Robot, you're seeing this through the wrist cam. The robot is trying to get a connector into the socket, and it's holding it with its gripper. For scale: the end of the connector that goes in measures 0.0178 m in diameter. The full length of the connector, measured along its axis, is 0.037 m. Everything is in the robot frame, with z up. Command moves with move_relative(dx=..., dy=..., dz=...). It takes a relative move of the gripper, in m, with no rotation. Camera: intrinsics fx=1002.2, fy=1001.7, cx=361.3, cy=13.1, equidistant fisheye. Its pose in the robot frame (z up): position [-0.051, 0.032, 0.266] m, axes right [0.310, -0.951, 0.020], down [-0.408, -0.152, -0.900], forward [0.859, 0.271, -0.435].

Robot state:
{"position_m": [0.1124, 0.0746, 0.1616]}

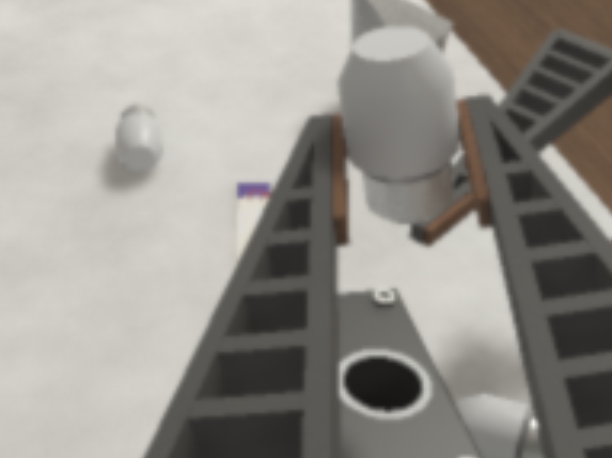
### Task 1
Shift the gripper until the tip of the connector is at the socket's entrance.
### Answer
move_relative(dx=-0.0089, dy=0.0017, dz=-0.0438)
